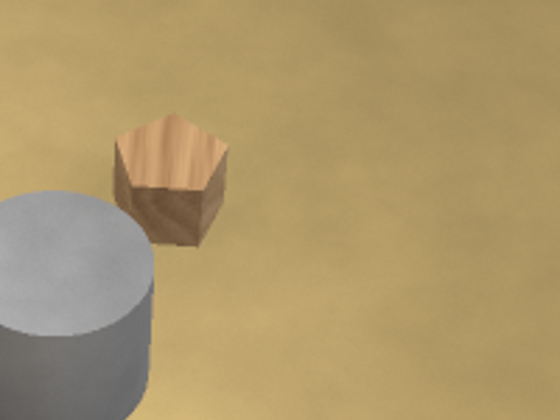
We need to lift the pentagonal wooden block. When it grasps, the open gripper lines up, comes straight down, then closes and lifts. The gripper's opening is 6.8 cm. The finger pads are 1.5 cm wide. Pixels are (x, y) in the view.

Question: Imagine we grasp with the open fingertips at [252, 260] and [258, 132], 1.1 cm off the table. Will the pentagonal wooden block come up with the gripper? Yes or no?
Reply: No
